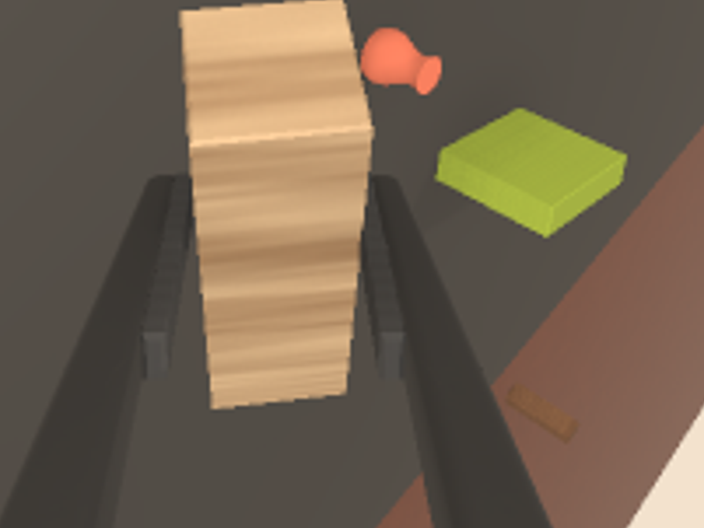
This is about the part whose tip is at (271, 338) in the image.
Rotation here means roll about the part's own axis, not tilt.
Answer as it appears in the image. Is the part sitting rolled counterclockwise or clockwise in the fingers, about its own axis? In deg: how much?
7° counterclockwise
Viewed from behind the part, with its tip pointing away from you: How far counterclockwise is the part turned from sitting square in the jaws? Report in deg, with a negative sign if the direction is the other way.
7
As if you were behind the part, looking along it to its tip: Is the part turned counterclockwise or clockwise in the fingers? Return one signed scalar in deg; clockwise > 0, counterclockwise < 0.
-7
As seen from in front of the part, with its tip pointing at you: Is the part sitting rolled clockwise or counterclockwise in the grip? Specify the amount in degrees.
7° clockwise
